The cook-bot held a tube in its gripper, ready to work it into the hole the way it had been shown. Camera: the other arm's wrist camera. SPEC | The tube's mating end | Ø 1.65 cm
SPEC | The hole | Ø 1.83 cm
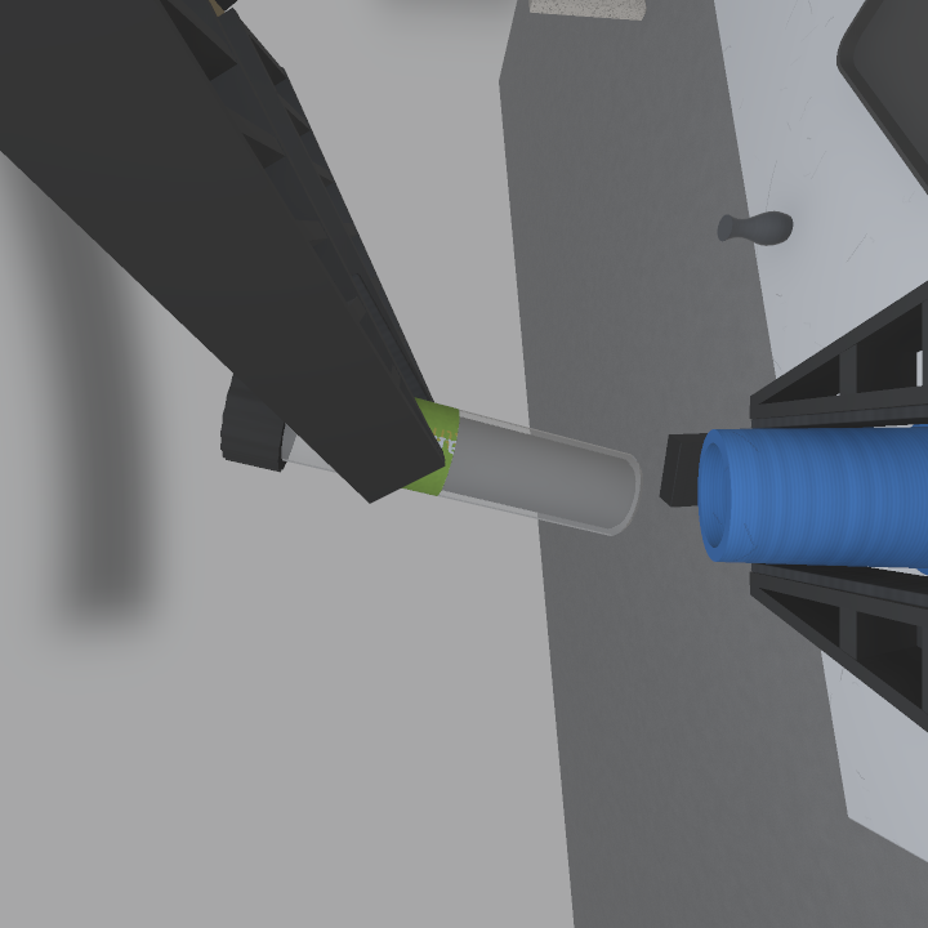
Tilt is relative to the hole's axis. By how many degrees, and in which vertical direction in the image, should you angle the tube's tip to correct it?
12.3° up
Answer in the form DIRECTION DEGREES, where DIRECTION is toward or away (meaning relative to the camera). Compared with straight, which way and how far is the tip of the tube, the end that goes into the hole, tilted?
away 22.3
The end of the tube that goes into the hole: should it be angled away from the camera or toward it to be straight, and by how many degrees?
Toward the camera, 22.3°
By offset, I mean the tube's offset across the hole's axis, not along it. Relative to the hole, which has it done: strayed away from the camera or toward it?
away
